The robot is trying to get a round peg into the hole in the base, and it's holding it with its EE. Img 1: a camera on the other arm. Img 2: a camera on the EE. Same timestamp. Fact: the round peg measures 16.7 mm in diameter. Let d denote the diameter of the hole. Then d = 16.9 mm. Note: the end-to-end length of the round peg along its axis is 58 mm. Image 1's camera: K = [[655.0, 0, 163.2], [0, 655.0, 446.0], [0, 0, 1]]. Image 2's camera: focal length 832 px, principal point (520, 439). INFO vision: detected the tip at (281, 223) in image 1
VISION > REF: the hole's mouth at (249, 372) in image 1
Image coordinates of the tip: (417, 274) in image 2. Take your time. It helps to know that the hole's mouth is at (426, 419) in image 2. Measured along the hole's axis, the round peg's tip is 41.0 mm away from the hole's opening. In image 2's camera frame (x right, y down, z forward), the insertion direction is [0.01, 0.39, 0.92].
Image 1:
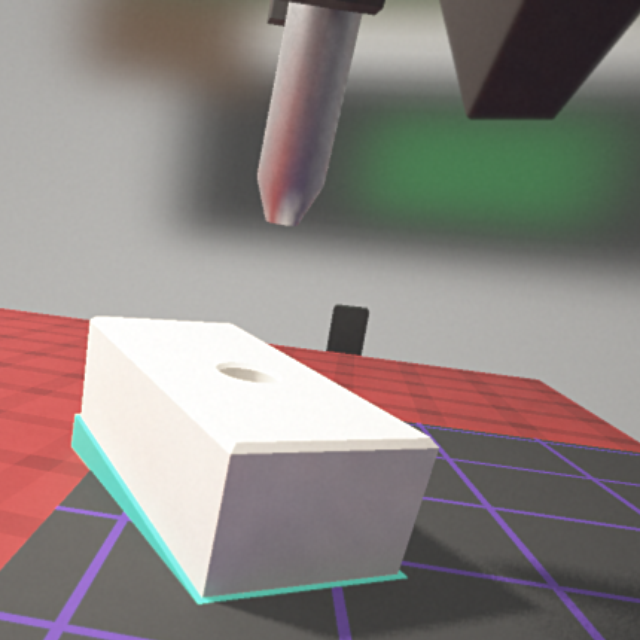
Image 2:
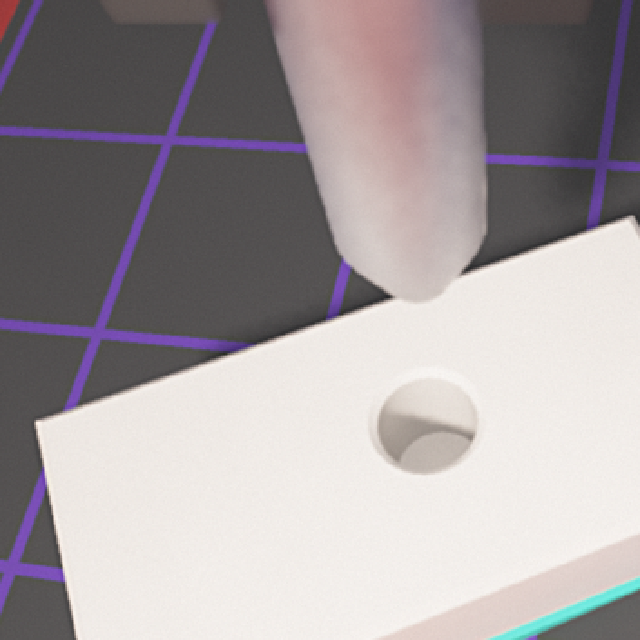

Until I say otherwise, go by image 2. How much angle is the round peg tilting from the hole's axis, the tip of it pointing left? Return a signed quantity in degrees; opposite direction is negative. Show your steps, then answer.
Tip at (417, 274)
30 mm back along its center line: (387, 74)
If it were straight, that would be at (374, 74)
The difference has a component of 11.9 px right
At about 11.56 px/mm, that's 11.9 / 11.56 = 1.0 mm
Its back end leans asin(1.0 / 30) = 2° that way, so its tip points left
Final answer: 2

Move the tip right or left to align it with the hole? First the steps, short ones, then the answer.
Tip at (417, 274), hole at (426, 419)
Gap along the axis ≈ 41.0 mm
Pushed straight in, it lands at (448, 417)
Its miss has a component of 21.7 px right
Scale that way ≈ 6.08 px/mm
Offset = 21.7 / 6.08 = 3.6 mm
Final answer: left

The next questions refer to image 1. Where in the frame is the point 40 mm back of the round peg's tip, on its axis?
(318, 42)

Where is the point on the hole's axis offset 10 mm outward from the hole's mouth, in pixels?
(255, 338)

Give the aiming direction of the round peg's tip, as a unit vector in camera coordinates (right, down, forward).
[-0.14, 0.90, 0.42]

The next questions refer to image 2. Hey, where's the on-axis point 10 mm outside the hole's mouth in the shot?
(419, 392)

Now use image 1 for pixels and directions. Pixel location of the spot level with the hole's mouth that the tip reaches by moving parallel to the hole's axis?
(251, 376)
